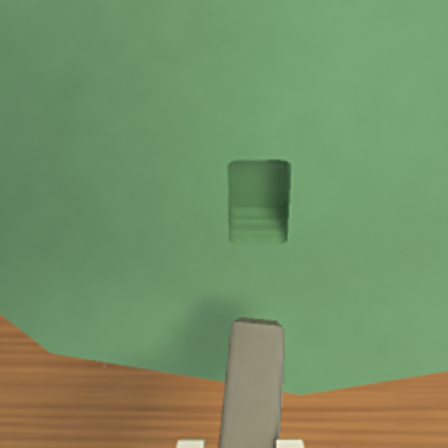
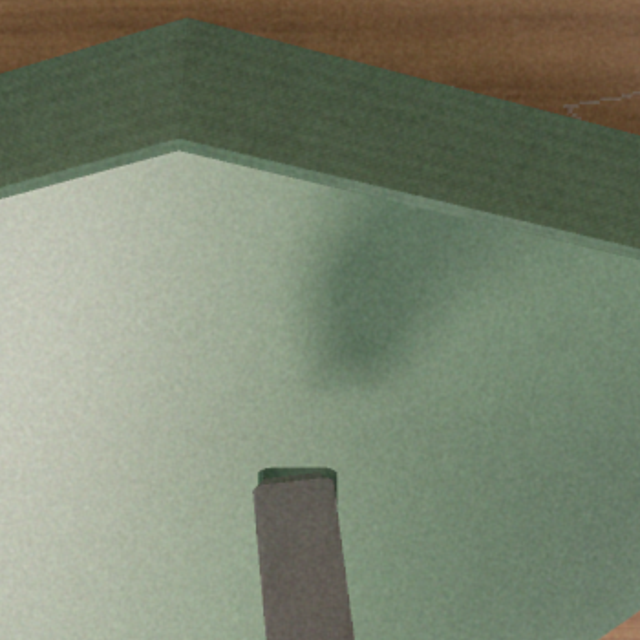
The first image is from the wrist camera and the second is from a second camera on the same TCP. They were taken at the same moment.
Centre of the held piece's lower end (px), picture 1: (259, 344)
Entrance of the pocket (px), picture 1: (258, 205)
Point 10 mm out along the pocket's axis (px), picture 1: (261, 294)
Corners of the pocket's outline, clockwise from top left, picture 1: (226, 160), (291, 159), (287, 245), (229, 245)
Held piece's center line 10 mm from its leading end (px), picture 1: (251, 440)
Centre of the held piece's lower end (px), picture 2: (295, 523)
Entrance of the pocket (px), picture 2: (299, 513)
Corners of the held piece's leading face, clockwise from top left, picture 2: (264, 478), (319, 471), (324, 564), (273, 570)
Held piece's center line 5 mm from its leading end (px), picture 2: (303, 590)
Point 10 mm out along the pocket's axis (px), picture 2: (299, 635)
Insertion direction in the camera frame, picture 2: [0.01, -0.71, 0.71]
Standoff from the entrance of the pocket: 7.9 mm
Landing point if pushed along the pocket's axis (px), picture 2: (295, 421)
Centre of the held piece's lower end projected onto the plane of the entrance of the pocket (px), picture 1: (257, 278)
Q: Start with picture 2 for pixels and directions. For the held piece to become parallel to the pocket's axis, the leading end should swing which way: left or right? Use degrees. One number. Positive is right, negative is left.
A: 6
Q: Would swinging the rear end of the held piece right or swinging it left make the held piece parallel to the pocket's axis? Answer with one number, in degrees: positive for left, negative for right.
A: 6
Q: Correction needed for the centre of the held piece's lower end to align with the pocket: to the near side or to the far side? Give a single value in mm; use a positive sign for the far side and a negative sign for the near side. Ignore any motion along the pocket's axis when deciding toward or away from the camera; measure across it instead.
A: 15.9
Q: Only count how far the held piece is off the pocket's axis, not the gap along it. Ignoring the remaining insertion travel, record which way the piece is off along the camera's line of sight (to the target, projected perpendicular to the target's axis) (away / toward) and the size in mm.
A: Toward, 15.9 mm
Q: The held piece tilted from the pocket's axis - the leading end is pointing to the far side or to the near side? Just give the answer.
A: Far side
